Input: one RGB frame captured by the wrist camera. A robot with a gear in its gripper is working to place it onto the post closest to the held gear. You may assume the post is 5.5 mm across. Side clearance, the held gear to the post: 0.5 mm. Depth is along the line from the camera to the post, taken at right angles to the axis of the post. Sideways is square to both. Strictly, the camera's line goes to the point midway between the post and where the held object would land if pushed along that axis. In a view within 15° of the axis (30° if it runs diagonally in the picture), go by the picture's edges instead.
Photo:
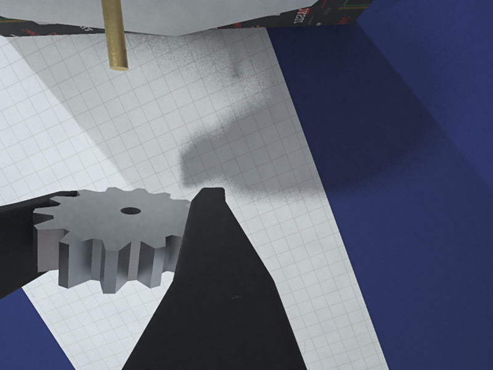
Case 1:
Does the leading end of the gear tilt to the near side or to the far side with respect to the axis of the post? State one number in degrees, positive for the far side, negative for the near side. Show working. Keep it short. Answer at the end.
If it were straight, the gear would be seen about 105° from end-on
It's seen about 113° from end-on
Its rear end leans 113 - 105 = 8° to the far side, so its leading end points to the near side
=> -8

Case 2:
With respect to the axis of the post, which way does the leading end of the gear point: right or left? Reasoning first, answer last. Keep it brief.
Leading end at [130, 210]
10 mm back along its center line: [128, 236]
If it were straight, that would be at [134, 237]
The difference has a component of 5.7 px left
At about 3.1 px/mm, that's 5.7 / 3.1 = 1.8 mm
Its rear end leans asin(1.8 / 10) = 10° that way, so its leading end points right
=> right

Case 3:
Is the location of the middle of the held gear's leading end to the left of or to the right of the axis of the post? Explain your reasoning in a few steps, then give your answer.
Leading end at [130, 210], post at [119, 68]
Gap along the axis ≈ 47.2 mm
Pushed straight on, it lands at [112, 65]
Its miss has a component of 6.5 px left
Scale that way ≈ 3.52 px/mm
Offset = 6.5 / 3.52 = 1.8 mm
=> left
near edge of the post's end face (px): [119, 66]
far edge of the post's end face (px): [119, 70]
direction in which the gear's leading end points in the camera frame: [0.20, -0.95, -0.24]
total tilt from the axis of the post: 13°
